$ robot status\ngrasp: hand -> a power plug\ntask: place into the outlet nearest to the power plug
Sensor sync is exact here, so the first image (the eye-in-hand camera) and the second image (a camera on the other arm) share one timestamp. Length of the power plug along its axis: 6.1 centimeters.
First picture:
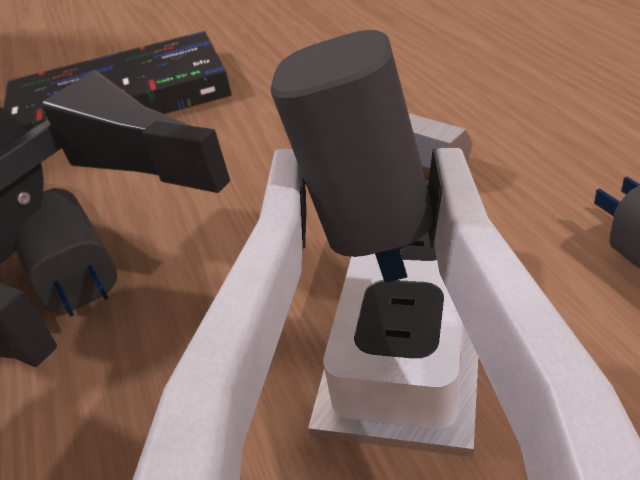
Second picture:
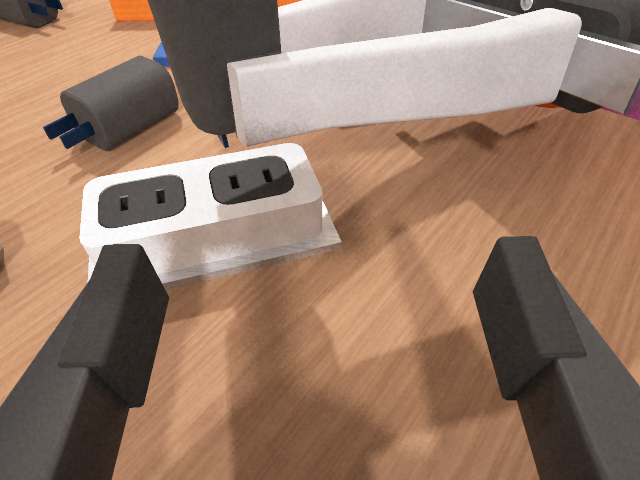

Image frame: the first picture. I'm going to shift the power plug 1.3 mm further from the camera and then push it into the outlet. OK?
Not yet. That move goes the wrong way. Tilt the power plug's rear end 11 deg to the right and 5 deg nearer to the camera, pivoting on its tip. Roll it 12 deg clockwise, as seen from its rear end. Move the power plug 1.3 mm nearer to the camera. Then guide it straight in.

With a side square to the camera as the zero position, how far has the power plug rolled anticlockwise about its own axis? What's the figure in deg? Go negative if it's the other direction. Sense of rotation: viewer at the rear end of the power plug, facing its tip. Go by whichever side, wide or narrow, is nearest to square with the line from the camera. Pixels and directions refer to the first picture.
-7

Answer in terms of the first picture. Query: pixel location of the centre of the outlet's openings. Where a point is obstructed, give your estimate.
(399, 316)

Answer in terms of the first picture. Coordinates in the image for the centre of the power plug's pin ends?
(394, 264)

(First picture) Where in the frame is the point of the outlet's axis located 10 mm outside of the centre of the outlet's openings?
(398, 292)

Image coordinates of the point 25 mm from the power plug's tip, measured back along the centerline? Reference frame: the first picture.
(370, 190)

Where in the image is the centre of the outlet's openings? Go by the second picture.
(251, 178)

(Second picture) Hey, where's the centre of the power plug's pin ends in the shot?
(240, 135)

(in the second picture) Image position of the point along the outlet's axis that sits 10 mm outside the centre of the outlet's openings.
(247, 156)

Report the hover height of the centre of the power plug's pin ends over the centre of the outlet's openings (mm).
19.6 mm

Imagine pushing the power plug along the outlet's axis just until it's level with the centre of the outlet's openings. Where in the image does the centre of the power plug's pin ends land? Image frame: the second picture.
(248, 180)

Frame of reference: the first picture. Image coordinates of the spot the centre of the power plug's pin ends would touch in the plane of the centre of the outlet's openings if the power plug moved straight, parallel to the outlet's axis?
(398, 313)

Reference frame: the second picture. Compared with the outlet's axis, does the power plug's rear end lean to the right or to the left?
Left

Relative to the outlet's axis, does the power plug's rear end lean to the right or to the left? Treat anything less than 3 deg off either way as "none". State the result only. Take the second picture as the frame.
none
